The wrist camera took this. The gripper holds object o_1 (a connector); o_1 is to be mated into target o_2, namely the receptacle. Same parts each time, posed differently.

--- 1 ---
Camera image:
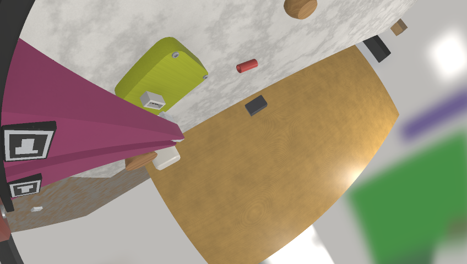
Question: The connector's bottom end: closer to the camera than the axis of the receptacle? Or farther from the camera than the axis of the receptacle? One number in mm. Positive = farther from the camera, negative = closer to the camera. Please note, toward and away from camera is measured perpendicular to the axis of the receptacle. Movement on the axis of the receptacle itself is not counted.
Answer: +3.7
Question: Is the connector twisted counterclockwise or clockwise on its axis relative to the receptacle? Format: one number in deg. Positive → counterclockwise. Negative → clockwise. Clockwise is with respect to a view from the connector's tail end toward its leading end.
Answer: -11.5
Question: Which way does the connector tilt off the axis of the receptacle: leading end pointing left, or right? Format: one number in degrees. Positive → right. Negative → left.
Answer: +0.9
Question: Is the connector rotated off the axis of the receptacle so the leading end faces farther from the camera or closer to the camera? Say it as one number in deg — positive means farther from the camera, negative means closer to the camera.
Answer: +0.3
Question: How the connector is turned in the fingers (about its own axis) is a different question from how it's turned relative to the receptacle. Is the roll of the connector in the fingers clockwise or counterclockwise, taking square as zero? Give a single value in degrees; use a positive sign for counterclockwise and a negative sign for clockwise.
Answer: -11.5
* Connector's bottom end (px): (165, 114)
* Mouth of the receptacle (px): (155, 105)

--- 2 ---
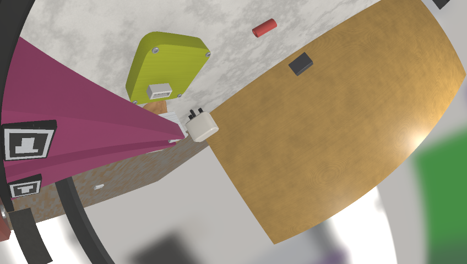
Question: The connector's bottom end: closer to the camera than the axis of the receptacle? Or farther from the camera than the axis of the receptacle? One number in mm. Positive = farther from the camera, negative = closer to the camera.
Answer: -3.5
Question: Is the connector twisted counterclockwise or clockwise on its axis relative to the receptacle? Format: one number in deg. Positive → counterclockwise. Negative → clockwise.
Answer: -1.4
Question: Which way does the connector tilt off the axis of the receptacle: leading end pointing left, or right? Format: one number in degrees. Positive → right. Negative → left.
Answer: 0.0
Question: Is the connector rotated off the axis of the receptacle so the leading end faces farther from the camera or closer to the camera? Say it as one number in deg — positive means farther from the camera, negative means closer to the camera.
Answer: 0.0
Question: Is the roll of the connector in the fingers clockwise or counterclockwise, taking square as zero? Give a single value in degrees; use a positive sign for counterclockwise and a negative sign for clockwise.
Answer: +25.7
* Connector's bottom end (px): (165, 114)
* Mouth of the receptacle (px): (161, 95)

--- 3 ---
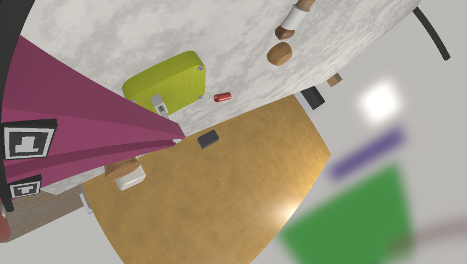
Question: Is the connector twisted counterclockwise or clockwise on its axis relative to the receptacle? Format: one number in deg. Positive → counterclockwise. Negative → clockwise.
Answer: +0.5
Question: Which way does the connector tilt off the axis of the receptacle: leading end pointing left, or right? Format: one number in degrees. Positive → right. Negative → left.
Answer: 0.0
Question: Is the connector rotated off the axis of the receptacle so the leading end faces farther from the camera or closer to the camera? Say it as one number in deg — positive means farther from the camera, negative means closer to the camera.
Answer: -1.3
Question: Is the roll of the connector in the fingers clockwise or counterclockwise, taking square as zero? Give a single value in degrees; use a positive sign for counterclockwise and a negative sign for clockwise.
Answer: -27.5
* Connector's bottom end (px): (164, 114)
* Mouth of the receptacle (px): (161, 110)

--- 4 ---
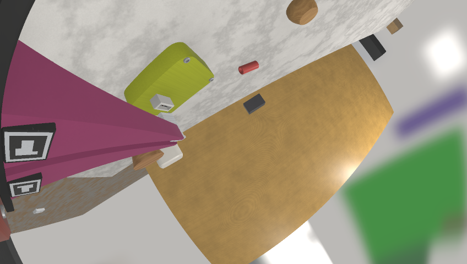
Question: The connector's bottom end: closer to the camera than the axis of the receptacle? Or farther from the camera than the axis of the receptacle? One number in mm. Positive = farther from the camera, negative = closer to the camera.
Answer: -4.5
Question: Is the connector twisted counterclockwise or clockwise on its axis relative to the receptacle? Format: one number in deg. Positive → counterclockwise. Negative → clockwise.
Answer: +0.8
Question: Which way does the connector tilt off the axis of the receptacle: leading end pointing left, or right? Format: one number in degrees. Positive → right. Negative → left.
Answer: 0.0
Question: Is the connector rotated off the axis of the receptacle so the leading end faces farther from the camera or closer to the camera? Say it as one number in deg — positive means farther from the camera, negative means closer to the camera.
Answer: 0.0
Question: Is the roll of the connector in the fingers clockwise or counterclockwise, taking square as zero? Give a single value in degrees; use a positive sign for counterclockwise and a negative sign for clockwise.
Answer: 0.0
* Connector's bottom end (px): (164, 114)
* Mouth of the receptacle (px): (164, 107)

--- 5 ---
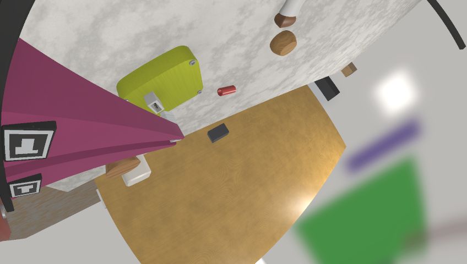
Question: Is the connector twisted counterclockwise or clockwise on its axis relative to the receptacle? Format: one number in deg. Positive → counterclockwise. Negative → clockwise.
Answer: +15.3
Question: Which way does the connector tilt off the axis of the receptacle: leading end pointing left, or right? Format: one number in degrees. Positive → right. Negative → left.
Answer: +4.9
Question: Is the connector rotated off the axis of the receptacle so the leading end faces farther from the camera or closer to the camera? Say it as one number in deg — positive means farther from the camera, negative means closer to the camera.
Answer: -9.5
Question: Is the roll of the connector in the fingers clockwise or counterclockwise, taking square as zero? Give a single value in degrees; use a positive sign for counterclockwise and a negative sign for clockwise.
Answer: -6.2
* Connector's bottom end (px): (166, 112)
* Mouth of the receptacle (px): (156, 107)

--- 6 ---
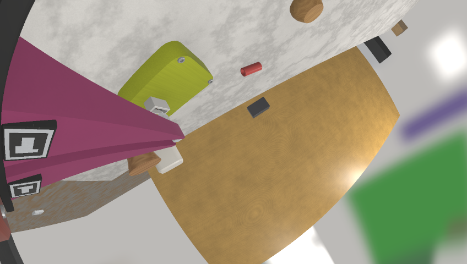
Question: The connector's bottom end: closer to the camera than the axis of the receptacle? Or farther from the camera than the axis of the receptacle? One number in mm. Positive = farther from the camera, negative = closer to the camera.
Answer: +1.9
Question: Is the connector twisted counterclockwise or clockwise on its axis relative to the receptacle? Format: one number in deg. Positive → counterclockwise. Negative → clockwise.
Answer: -19.0
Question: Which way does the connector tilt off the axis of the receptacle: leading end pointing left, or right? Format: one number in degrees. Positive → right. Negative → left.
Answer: -3.9
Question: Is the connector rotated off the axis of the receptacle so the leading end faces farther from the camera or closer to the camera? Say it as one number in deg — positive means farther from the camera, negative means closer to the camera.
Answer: -8.2
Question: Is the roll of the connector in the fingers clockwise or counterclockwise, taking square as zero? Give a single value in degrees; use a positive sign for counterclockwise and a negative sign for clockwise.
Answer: -19.0
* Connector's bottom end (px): (162, 114)
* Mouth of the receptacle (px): (159, 111)

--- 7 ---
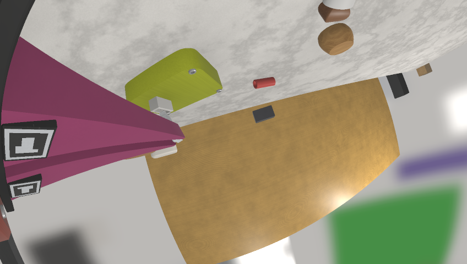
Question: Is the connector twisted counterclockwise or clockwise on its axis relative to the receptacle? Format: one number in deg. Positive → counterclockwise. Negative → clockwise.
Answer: -19.3
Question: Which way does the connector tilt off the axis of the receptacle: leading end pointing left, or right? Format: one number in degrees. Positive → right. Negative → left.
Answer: -12.6
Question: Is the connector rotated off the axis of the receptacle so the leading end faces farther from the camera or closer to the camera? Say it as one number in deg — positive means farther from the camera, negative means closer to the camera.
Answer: +8.0
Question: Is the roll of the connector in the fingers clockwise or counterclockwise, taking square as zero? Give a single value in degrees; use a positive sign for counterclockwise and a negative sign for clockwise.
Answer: -19.3
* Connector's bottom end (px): (164, 114)
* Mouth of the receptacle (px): (162, 111)

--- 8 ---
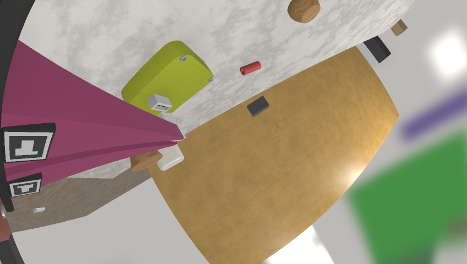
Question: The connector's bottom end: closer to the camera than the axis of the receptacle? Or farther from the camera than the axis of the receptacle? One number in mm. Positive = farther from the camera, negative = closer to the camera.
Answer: 0.0
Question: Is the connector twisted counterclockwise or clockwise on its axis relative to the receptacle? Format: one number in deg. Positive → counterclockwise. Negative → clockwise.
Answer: 0.0
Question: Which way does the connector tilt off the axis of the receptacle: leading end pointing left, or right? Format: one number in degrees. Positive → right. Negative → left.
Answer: 0.0
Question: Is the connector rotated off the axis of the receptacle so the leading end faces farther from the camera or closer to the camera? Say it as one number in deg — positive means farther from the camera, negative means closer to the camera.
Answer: 0.0
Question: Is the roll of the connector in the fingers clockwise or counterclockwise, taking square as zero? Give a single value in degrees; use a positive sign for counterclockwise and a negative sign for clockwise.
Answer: 0.0
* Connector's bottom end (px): (165, 114)
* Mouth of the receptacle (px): (162, 107)
